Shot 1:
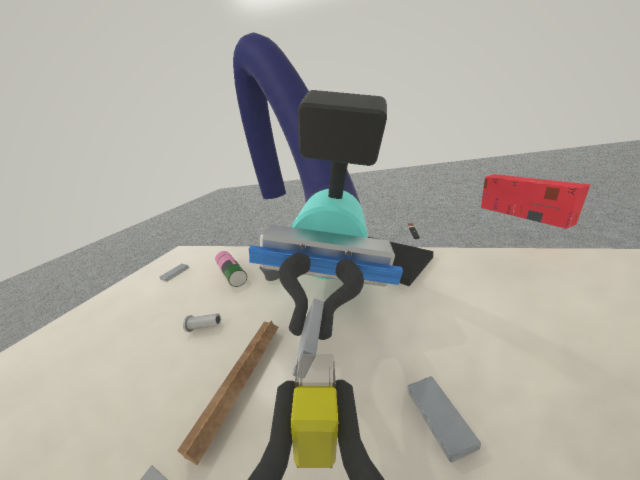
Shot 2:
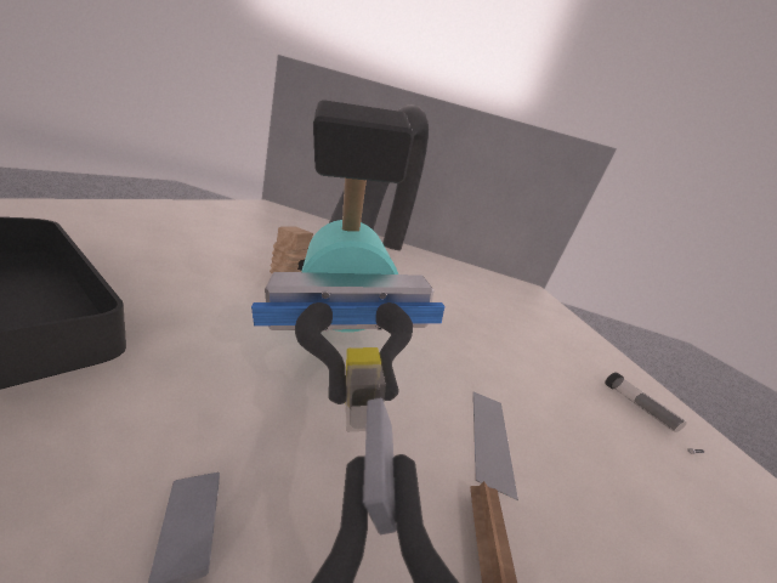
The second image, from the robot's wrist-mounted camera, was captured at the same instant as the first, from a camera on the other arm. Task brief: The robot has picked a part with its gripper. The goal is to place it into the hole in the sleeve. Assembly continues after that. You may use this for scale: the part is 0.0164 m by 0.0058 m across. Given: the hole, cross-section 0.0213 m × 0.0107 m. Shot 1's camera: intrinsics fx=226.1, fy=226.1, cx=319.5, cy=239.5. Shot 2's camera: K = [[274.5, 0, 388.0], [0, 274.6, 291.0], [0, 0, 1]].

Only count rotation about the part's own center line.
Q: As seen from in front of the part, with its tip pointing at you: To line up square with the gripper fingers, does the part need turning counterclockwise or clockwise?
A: Counterclockwise
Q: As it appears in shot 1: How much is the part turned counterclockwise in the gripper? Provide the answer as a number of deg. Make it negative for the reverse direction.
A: -13.5
